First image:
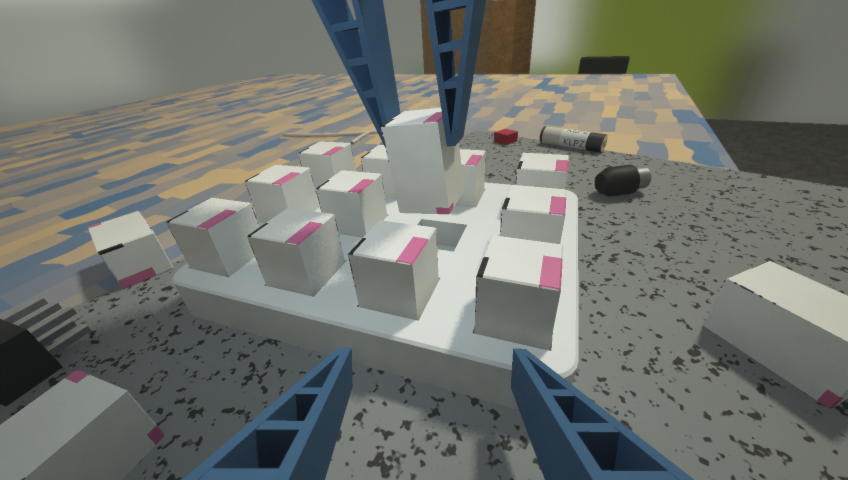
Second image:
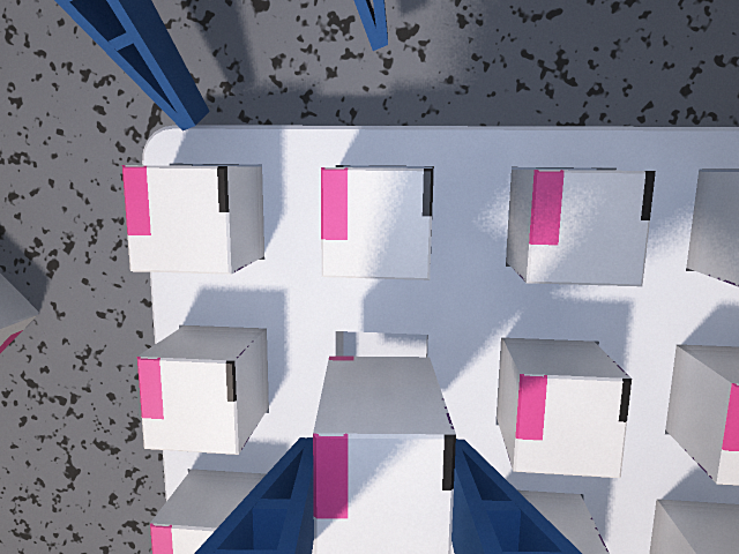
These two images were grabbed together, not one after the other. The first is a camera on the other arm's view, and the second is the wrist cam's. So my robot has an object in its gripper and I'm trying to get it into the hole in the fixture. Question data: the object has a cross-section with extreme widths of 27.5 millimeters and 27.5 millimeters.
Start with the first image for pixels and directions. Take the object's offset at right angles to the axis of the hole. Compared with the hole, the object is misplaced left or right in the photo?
Left
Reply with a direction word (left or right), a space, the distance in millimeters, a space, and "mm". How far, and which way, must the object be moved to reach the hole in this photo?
right 1.0 mm
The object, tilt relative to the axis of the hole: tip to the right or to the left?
Right
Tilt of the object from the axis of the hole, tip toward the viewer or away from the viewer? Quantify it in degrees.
Toward, 1 degree
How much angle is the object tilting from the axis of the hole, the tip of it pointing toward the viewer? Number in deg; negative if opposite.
1
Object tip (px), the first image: (432, 202)
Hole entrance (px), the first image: (436, 234)
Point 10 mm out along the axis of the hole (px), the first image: (435, 218)
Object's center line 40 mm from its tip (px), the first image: (420, 126)
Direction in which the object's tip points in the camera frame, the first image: [0.16, 0.85, 0.51]
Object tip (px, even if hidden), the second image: (378, 402)
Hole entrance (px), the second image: (380, 376)
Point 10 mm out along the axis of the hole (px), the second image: (378, 389)
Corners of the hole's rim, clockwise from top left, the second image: (335, 331), (428, 334), (425, 421), (335, 416)
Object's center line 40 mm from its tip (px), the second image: (382, 485)
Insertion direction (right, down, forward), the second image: [0.09, -0.19, 0.98]
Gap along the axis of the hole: 20.1 mm
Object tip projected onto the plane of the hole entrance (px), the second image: (383, 375)
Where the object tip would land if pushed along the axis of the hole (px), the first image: (434, 234)
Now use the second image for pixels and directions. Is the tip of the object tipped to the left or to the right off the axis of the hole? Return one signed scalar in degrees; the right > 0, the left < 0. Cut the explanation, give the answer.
-5
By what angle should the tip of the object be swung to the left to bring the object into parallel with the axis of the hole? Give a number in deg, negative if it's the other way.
-5
